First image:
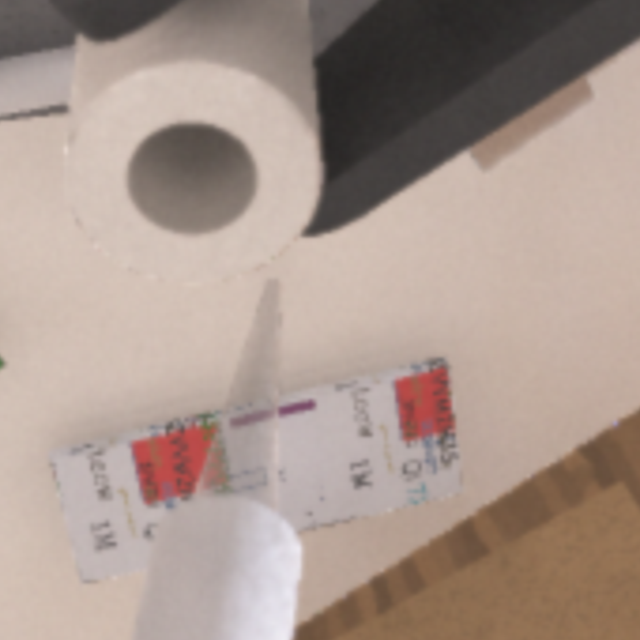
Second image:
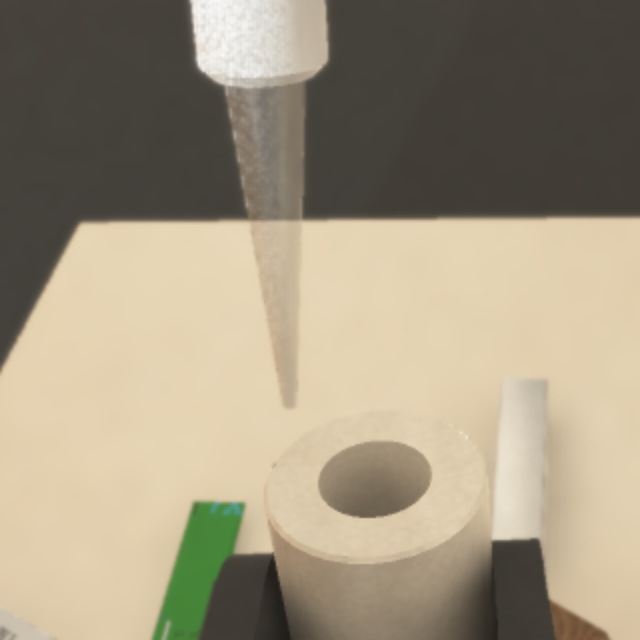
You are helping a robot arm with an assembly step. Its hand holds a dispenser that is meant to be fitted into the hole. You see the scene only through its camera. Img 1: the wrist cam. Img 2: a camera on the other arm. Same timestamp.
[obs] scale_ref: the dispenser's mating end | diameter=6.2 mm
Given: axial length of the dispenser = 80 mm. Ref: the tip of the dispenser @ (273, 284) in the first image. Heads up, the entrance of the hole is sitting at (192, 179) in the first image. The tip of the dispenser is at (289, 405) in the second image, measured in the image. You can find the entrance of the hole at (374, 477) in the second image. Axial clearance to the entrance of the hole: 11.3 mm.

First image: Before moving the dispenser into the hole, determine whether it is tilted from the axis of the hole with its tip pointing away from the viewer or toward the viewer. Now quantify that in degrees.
toward, 1°

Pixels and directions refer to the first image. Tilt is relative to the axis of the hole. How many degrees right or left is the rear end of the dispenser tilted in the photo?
7° left.

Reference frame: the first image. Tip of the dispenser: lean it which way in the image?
Left

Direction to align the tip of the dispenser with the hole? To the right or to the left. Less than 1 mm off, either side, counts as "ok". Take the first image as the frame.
left

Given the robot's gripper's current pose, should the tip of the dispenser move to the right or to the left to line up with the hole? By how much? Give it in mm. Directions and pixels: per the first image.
left, 6 mm

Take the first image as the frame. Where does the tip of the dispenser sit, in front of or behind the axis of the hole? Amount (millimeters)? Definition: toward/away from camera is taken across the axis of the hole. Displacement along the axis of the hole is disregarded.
behind, 3 mm

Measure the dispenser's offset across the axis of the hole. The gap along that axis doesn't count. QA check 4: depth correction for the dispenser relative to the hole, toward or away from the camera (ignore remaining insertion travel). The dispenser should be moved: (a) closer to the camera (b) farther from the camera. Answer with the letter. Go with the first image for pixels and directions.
a

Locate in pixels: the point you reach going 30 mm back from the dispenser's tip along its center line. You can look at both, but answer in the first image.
(226, 551)

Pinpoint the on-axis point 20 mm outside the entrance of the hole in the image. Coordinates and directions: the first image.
(189, 323)

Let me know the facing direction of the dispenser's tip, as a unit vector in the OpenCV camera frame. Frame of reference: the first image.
[0.15, -0.58, 0.80]

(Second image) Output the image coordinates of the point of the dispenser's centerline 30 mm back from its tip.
(263, 60)

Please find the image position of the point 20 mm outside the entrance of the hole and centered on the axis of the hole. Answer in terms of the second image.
(350, 295)

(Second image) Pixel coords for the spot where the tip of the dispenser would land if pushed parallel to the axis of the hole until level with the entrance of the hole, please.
(307, 504)

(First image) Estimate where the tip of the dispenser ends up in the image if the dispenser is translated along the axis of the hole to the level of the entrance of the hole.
(270, 205)

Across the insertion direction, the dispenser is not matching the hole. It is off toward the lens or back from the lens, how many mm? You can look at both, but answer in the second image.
Toward the lens, 2 mm.

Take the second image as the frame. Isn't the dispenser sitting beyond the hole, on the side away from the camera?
No

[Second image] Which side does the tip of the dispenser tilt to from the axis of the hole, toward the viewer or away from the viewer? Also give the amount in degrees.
toward, 6°
